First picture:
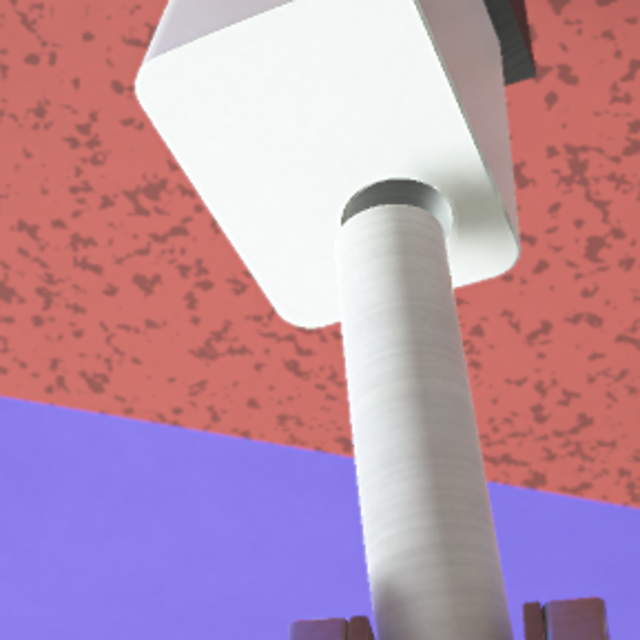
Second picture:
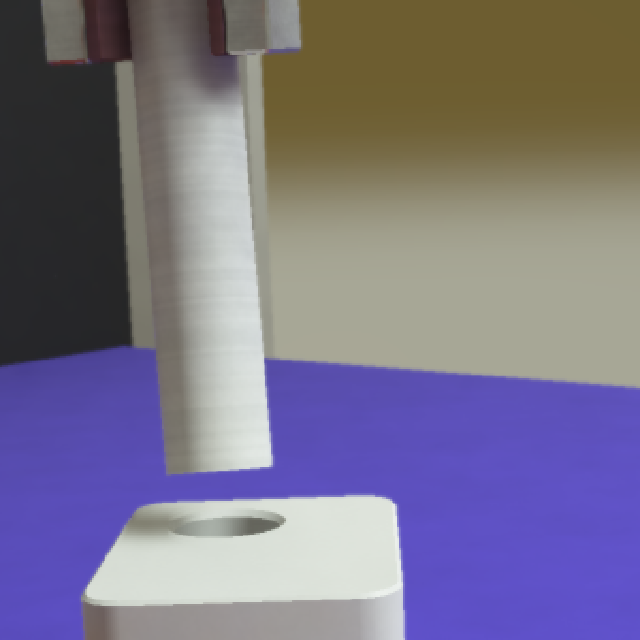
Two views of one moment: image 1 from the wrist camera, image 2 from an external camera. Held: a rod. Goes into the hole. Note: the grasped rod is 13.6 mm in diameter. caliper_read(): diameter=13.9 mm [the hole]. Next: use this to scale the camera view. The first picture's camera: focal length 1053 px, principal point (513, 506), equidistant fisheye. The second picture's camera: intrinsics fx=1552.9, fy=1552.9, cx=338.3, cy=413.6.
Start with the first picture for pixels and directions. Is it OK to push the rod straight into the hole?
Not yet. Tilt the rod's rear end 7° left and 9° to the near side, pivoting on its leading end. Shift the rod 1 mm right and 3 mm to the far side. Then push it straight in.
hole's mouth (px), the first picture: (400, 224)
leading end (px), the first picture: (389, 241)
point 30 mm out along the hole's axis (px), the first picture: (396, 393)
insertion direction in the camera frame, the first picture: [-0.06, -0.81, 0.58]
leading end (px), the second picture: (219, 470)
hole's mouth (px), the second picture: (226, 522)
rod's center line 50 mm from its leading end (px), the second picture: (187, 83)
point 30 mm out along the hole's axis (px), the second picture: (214, 294)
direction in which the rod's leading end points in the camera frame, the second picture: [0.08, 1.00, -0.02]
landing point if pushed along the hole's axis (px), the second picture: (222, 529)
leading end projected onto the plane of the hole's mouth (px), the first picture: (391, 203)

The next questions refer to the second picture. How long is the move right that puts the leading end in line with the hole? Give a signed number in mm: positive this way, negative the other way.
1
